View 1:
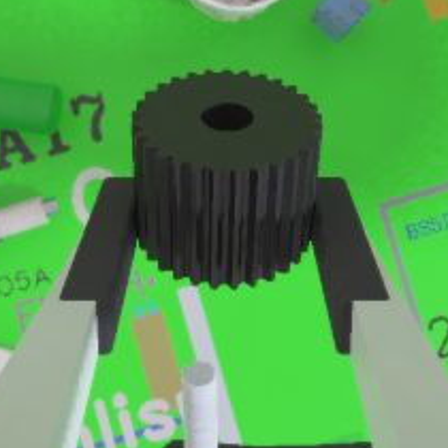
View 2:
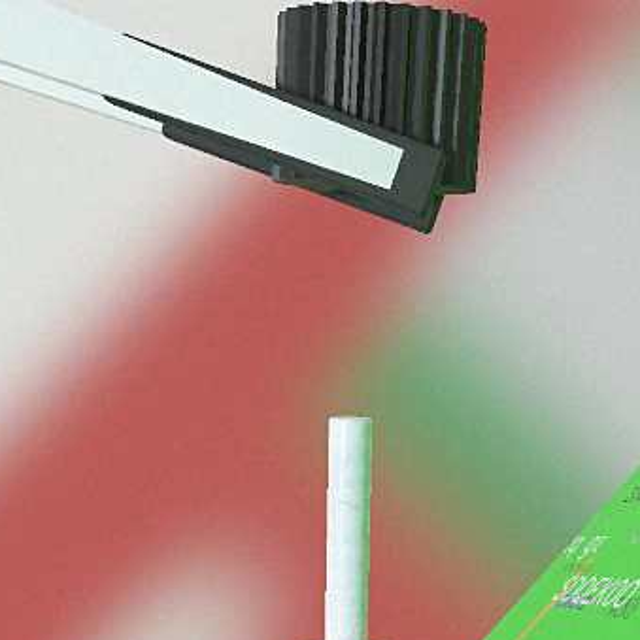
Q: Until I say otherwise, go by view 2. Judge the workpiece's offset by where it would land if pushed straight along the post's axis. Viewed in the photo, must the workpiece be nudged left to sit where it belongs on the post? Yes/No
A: Yes

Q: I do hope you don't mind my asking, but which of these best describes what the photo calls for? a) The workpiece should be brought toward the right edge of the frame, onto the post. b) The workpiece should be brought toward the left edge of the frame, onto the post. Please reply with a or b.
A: b

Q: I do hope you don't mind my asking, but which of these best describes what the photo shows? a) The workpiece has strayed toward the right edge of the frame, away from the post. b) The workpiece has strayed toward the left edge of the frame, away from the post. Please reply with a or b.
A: a

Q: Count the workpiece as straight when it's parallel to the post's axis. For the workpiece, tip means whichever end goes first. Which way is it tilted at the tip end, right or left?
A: left

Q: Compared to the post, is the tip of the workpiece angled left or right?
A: Left.

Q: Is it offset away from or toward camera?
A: Toward

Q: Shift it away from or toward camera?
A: Away
